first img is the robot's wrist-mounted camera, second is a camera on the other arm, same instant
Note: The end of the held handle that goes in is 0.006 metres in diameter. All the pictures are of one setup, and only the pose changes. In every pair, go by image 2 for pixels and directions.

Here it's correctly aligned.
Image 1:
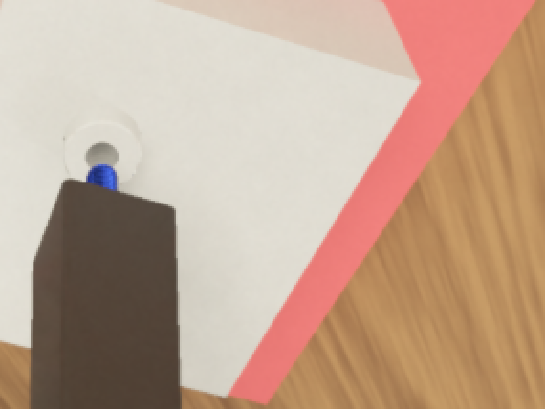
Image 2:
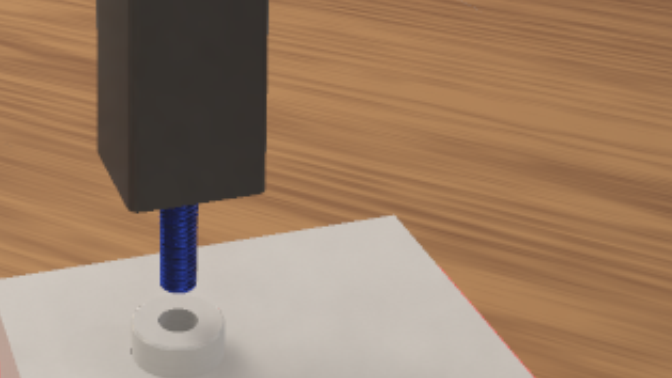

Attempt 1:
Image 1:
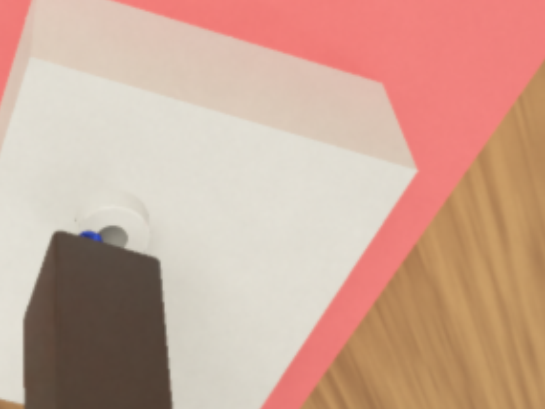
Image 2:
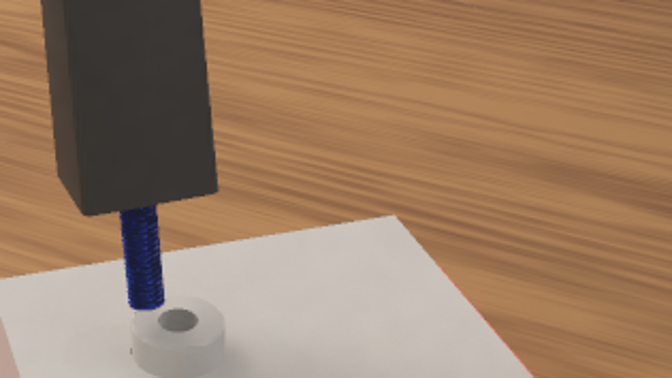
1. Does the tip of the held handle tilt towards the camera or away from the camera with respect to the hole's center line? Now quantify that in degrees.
towards, 9°

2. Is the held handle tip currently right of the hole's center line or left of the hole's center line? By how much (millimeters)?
left, 5 mm

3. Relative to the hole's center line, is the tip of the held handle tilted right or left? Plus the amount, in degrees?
right, 4°

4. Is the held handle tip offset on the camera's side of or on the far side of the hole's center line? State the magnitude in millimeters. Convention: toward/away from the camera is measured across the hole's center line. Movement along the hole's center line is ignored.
camera's side, 1 mm

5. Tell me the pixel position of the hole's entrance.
[178, 320]

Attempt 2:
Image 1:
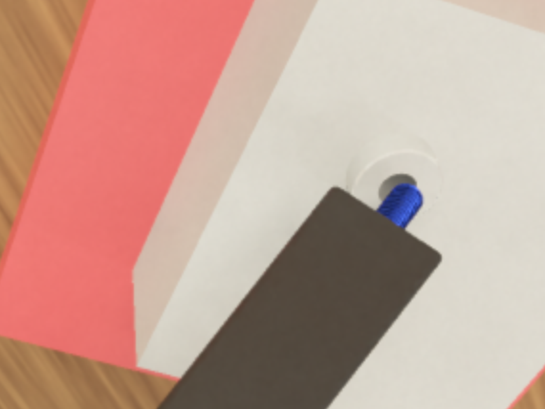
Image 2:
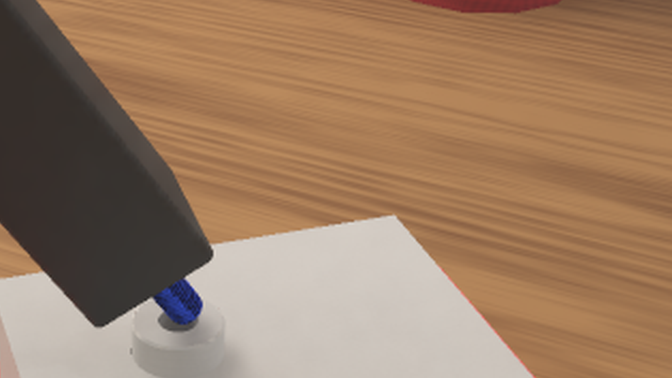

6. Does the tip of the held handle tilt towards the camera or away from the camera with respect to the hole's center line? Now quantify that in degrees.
away, 25°

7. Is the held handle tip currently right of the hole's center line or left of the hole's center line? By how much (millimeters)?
right, 1 mm

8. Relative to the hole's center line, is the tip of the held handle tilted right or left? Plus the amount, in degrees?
right, 24°

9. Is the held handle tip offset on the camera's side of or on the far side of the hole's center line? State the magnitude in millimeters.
0 mm

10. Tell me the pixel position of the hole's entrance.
[178, 320]

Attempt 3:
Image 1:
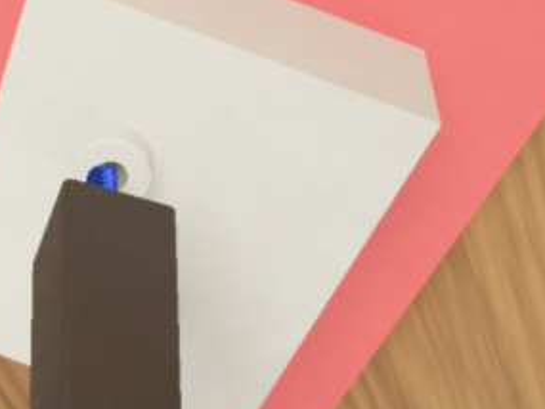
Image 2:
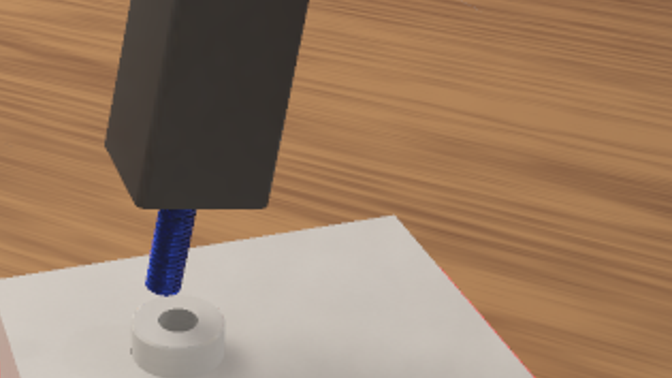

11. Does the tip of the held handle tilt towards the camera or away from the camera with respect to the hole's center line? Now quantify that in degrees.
towards, 1°

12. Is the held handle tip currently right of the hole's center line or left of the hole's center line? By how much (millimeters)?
left, 2 mm

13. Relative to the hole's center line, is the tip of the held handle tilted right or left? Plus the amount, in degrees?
left, 9°

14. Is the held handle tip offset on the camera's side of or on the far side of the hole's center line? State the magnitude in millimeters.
far side, 2 mm

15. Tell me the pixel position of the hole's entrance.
[178, 320]

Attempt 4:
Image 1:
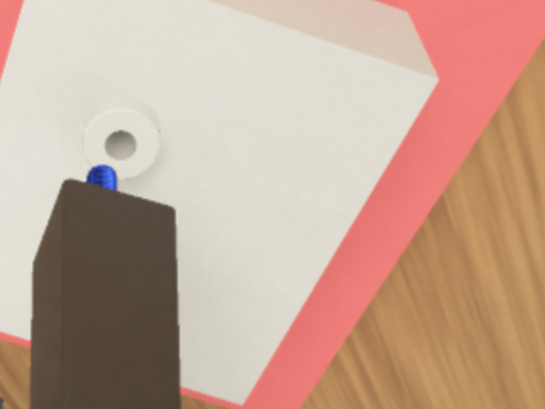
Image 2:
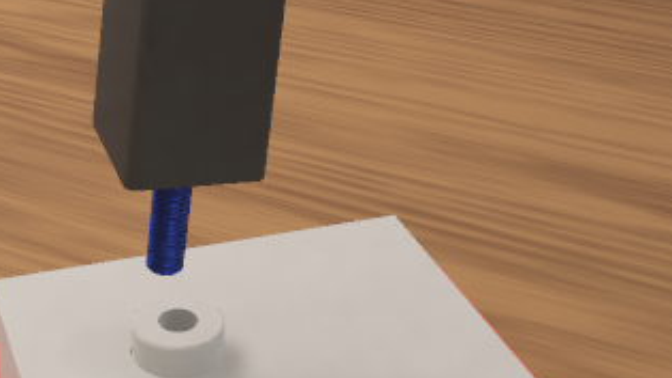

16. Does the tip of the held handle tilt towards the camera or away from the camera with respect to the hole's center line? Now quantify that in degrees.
away, 2°

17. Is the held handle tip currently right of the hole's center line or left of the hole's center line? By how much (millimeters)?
left, 2 mm

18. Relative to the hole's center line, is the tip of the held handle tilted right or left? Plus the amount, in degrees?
left, 5°

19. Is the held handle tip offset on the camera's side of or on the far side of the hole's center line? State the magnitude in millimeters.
camera's side, 2 mm

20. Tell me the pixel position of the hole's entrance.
[178, 320]

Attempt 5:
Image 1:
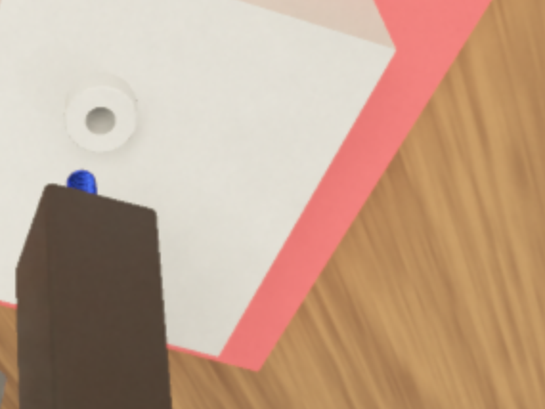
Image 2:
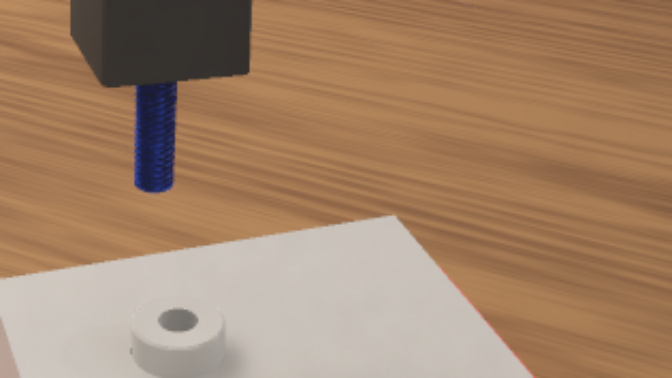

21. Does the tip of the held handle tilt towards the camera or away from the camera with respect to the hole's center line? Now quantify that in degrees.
towards, 1°

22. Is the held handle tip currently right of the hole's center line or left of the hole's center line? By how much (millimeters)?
left, 4 mm

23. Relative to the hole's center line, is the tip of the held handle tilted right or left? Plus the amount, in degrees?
left, 2°

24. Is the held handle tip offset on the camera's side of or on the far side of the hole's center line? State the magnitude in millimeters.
camera's side, 1 mm

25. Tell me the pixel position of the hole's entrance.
[178, 320]
